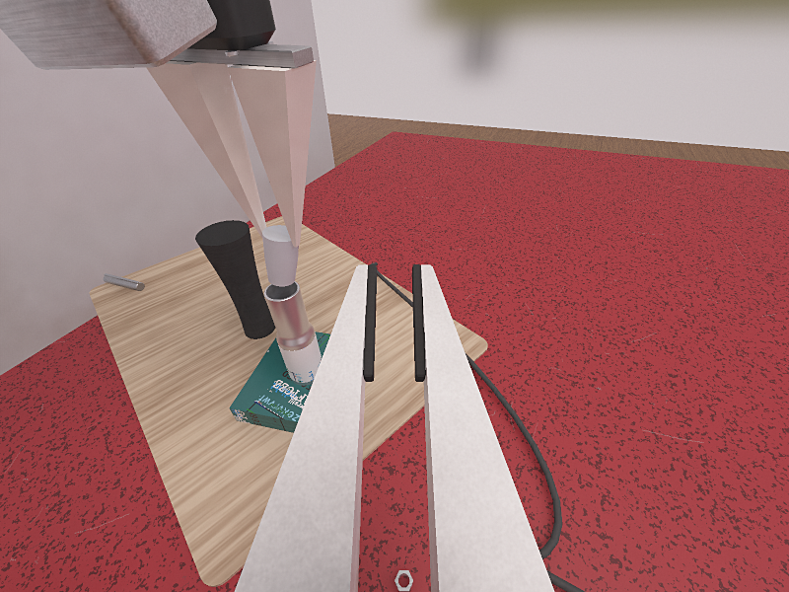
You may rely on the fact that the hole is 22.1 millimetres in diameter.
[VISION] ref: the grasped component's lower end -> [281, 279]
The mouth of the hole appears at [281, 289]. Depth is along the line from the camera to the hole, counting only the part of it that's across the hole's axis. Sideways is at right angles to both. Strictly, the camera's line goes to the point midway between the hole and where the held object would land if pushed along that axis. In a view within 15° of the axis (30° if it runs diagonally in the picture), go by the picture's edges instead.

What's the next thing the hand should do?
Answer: Swing the grasped component's rear end 13° to the left, pivoting on its tip. Move the grasped component 2.1 mm to the left and 1.9 mm nearer to the camera. Then push it straight in.
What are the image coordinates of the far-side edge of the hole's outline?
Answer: [279, 281]
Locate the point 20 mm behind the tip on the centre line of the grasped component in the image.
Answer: [281, 254]
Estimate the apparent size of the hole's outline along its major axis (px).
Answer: 32
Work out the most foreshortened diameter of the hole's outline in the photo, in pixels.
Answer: 18
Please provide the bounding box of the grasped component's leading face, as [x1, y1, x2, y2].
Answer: [268, 272, 295, 286]
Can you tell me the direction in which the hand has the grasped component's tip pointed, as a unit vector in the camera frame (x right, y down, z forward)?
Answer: [-0.17, 0.80, 0.58]
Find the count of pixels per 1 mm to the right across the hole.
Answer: 1.5
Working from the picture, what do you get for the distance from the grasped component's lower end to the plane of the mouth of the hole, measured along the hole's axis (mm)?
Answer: 7.4
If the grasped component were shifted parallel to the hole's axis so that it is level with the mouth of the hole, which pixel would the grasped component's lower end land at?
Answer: [284, 287]
